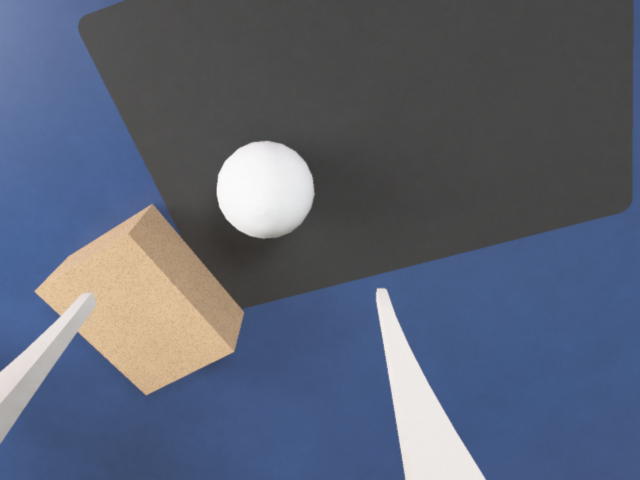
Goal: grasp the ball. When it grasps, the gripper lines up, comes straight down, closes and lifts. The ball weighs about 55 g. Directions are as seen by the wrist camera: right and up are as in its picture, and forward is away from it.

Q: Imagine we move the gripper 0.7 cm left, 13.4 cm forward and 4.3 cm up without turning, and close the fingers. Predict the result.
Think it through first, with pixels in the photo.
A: Open fingertips: [195, 194] and [335, 192]
Their height above the table: 3.2 cm
Way in: clear.
The fingers overlap it by 2.4 cm from their tips.
Width at the pads: 5.4 cm
Once gripped, the pads press on it about 10° from head-on.
Weight: about 55 g
Center of mass: [266, 190], 0.1 cm horizontally from the middle of where it's gripped
The pads can hold that.
Answer: It's held firmly, and lifts cleanly.

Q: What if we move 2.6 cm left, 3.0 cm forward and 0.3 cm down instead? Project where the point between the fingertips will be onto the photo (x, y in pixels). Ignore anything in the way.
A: [177, 294]

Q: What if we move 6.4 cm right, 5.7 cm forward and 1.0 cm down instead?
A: [417, 303]

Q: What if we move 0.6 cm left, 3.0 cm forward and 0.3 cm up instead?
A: [232, 277]

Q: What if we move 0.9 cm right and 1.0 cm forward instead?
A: [271, 291]
